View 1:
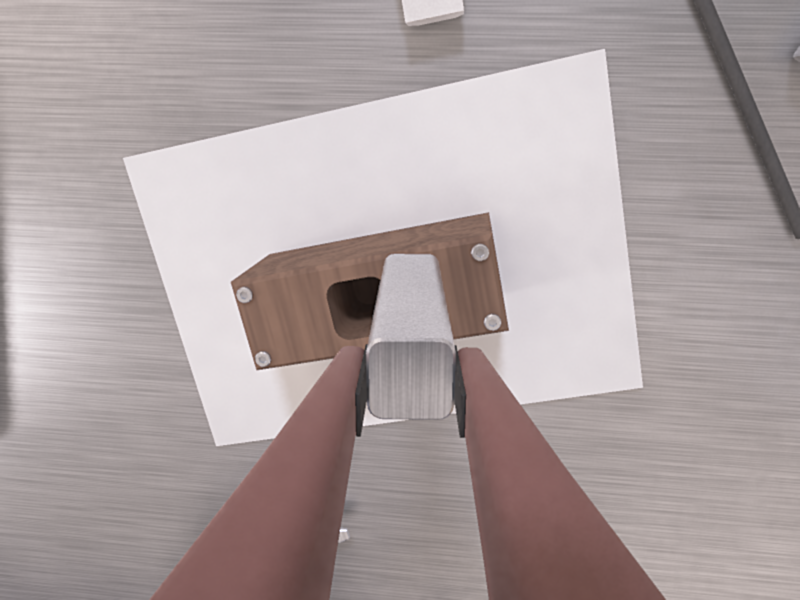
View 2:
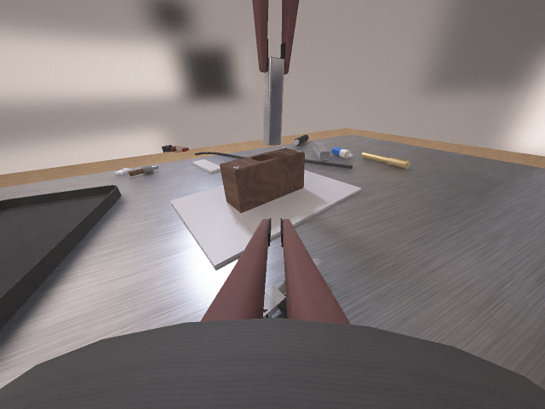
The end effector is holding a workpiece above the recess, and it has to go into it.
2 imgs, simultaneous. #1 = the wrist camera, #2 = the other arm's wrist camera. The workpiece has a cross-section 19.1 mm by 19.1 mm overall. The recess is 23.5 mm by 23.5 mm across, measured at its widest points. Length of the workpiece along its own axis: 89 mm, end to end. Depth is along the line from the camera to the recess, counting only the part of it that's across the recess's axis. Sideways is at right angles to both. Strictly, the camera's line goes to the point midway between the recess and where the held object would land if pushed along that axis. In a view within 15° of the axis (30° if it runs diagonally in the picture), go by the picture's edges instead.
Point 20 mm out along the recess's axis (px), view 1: [349, 326]
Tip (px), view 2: [272, 144]
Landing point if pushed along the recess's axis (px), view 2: [272, 152]
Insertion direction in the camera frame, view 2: [0.05, 0.87, 0.49]
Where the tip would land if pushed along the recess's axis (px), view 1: [414, 272]
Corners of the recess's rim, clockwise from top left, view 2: [249, 157], [264, 154], [276, 157], [260, 161]
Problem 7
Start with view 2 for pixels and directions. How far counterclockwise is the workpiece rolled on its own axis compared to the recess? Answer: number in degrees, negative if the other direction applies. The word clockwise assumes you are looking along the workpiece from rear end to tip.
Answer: -12
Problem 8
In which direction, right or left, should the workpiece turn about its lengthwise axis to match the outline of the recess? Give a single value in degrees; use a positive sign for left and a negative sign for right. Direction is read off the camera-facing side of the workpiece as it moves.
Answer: -12
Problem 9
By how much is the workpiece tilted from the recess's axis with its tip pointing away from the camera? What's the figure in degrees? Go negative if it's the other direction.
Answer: -3
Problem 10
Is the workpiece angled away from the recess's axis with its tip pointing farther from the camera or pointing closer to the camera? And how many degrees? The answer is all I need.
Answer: Closer, 3°
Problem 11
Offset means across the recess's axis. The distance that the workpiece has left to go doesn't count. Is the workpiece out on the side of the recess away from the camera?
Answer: Yes
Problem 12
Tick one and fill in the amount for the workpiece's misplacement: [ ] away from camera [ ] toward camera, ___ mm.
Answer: Away from camera, 21.8 mm
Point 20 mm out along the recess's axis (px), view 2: [261, 140]
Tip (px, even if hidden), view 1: [411, 280]
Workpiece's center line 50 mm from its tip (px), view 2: [273, 99]
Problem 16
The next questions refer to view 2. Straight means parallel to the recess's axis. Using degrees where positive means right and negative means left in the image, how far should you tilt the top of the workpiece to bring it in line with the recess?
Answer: -4°
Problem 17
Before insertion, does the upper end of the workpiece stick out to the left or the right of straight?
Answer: right
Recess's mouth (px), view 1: [359, 308]
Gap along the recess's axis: 11.0 mm
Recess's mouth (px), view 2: [262, 157]
